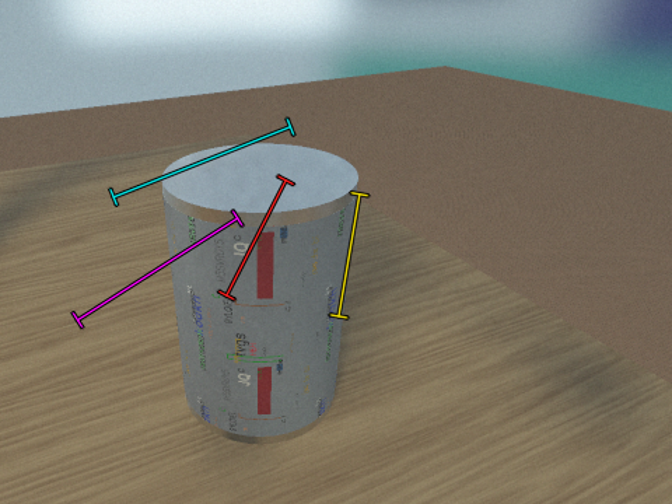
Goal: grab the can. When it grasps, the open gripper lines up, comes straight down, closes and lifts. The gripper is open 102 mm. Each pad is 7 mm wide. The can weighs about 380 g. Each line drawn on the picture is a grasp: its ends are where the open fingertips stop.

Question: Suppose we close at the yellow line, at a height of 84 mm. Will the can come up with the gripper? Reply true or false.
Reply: false
